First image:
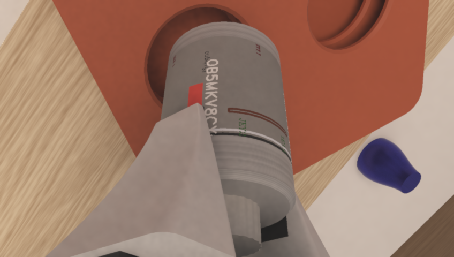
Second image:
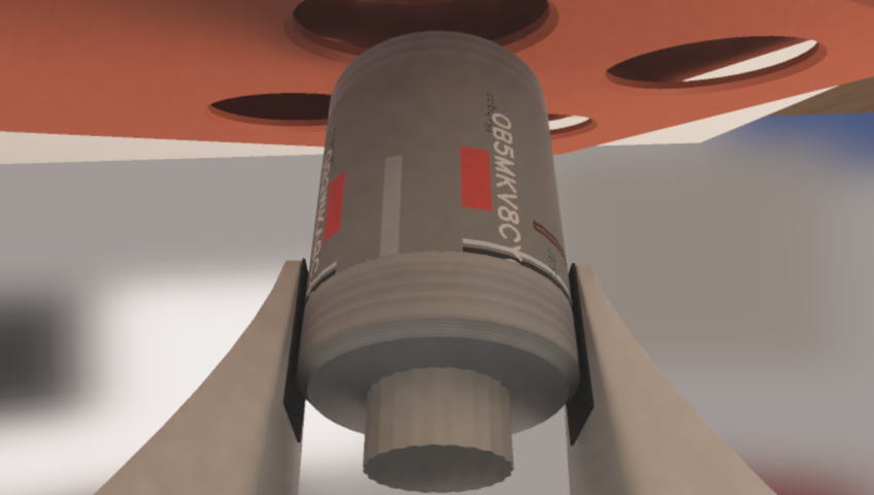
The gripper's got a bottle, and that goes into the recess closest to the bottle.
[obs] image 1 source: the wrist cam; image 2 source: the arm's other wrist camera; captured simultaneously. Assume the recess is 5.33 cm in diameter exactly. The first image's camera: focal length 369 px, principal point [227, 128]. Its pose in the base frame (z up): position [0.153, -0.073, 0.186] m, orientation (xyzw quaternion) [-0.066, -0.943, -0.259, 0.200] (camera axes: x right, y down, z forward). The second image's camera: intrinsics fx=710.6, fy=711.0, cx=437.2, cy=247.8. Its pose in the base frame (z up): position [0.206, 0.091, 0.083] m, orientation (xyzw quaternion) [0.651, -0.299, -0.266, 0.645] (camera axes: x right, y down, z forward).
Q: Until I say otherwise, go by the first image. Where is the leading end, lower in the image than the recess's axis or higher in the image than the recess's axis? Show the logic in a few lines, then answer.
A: Leading end at [224, 63], recess at [204, 66]
Gap along the axis ≈ 16.1 mm
Pushed straight in, it lands at [210, 51]
Its miss has a component of 13.8 px up in the image
Scale that way ≈ 2.07 px/mm
Offset = 13.8 / 2.07 = 6.7 mm
=> Higher

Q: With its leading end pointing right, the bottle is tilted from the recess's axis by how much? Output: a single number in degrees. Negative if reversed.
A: 22

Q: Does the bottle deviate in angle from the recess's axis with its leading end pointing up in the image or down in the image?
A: Up
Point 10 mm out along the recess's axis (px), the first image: [212, 74]
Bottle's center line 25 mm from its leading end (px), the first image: [224, 109]
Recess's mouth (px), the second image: [421, 30]
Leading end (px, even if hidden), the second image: [437, 113]
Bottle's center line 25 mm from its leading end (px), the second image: [438, 202]
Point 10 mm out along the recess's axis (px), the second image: [423, 77]
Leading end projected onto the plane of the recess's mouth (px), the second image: [435, 40]

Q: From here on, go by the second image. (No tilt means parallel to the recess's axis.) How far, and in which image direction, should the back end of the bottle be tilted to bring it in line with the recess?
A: 2° to the right

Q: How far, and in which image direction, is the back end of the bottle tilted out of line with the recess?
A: 2° to the left
